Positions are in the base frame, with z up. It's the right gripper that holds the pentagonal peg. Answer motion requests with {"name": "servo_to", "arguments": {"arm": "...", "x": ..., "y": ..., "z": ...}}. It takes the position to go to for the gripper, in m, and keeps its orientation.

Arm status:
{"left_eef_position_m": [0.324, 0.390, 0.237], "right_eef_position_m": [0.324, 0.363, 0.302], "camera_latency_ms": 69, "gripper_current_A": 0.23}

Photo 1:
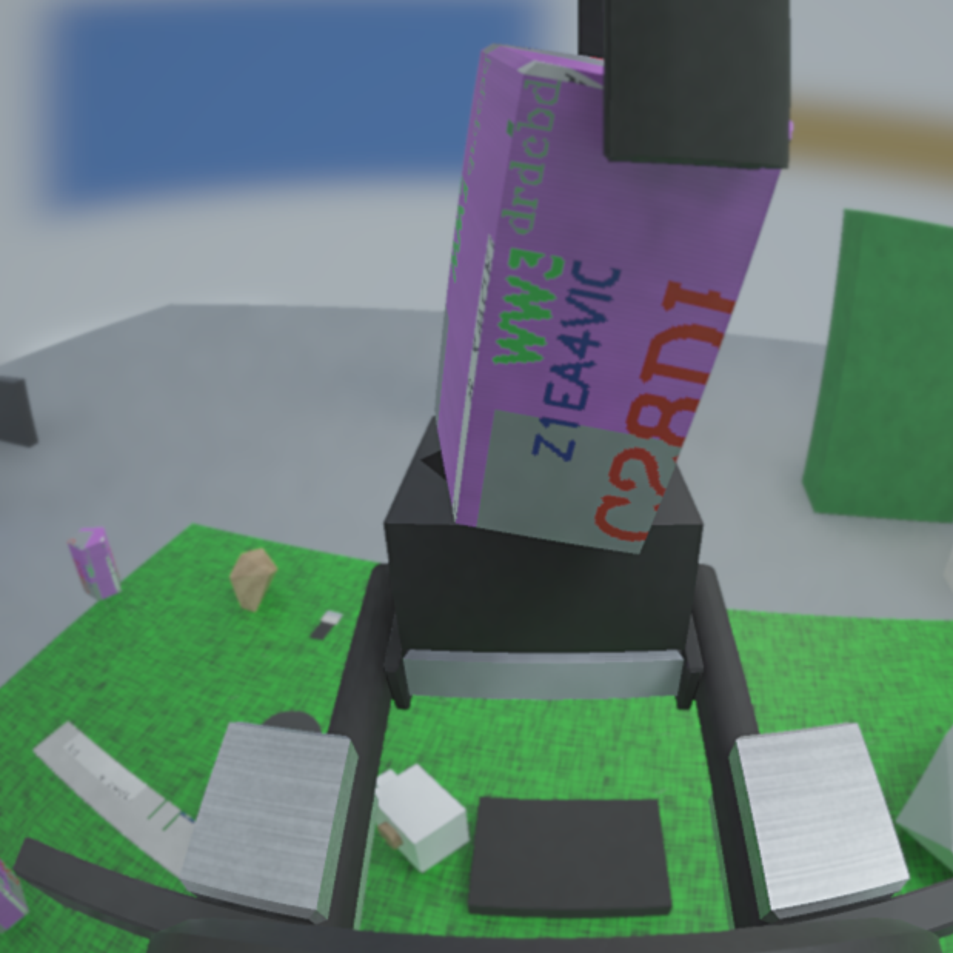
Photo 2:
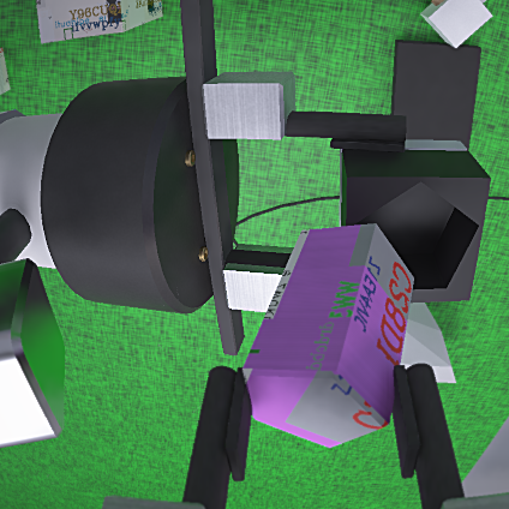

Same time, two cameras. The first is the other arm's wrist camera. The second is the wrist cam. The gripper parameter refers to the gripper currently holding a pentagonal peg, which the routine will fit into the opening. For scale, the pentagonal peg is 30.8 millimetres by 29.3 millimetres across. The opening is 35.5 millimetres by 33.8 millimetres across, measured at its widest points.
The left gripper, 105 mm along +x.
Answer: {"name": "servo_to", "arguments": {"arm": "left", "x": 0.429, "y": 0.390, "z": 0.237}}
